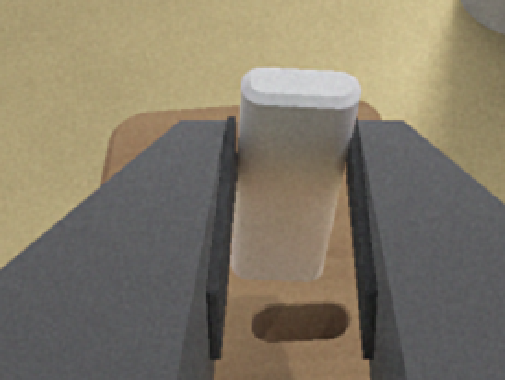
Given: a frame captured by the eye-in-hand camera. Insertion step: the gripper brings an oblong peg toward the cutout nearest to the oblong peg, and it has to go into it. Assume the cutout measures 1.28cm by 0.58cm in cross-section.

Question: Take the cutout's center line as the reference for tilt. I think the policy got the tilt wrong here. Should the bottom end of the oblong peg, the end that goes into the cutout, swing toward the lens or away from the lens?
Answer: toward
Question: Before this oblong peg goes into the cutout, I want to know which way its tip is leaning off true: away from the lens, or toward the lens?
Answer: Away from the lens
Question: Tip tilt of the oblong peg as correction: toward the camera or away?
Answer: As correction, the tip should be tilted 14° toward the camera.
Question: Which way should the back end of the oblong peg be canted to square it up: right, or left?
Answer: It should be canted left.
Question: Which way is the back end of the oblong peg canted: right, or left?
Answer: It's canted right.
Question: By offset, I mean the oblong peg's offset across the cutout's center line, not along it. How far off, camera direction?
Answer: 0.8 mm too far from the camera.
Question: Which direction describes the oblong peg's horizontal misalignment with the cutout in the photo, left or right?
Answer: Left
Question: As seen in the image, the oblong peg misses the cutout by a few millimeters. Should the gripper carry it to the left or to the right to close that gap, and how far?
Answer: To the right, 1.7 mm
